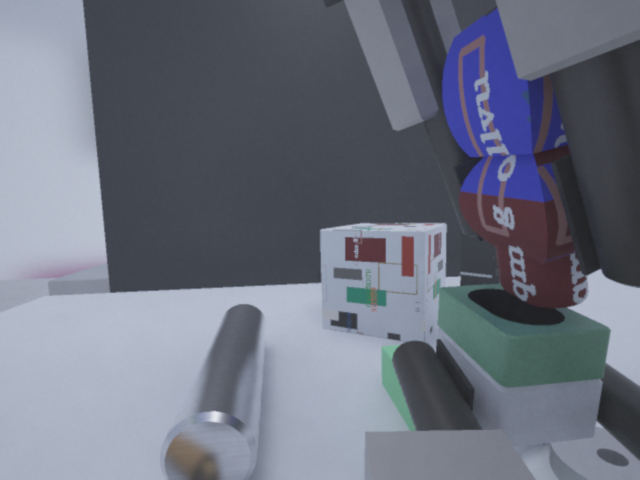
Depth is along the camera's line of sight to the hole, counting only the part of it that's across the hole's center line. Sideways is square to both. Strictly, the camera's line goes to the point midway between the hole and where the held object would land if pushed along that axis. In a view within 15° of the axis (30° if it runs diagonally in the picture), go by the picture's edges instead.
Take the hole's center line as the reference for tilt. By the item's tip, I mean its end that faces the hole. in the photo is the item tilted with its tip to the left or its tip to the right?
right
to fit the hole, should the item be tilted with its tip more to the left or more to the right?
left
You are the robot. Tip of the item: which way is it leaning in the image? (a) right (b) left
a
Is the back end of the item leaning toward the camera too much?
Yes
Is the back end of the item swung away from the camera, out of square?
No
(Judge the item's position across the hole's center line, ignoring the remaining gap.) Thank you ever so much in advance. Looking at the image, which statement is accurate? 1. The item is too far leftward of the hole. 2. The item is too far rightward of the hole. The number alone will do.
2
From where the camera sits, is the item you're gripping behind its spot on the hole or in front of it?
Behind
